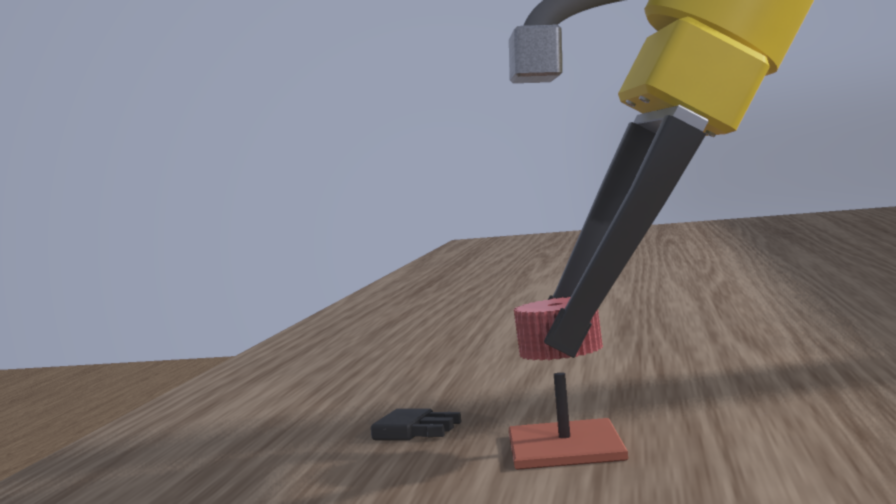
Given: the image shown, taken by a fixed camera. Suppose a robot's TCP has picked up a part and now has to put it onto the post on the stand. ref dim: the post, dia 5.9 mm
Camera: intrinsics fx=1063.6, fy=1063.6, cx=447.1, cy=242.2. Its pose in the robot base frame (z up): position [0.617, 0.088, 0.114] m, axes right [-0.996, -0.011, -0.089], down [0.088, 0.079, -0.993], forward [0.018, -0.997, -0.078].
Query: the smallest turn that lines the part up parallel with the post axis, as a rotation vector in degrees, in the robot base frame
[0, -3, 0]
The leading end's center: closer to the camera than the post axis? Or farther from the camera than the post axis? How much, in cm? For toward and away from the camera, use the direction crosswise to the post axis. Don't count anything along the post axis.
Can't tell exactly from this view: somewhere between 0.30 cm closer and 0.70 cm farther. I'd look again from closer, or from another side.
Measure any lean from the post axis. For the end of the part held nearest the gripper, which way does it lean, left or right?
left
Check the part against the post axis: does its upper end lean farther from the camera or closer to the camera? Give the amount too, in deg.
0 degrees
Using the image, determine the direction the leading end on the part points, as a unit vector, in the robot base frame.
[-0.05, 0.00, -1.00]
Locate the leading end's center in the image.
(561, 351)
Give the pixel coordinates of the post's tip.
(559, 373)
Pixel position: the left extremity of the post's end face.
(553, 374)
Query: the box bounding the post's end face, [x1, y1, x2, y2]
[553, 372, 565, 375]
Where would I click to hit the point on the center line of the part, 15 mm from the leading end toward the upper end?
(557, 320)
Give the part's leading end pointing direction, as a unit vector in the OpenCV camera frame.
[0.14, 0.99, 0.07]
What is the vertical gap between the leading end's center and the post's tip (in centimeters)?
1.13
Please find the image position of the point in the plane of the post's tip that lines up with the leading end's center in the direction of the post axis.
(563, 373)
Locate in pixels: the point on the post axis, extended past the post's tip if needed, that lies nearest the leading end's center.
(557, 351)
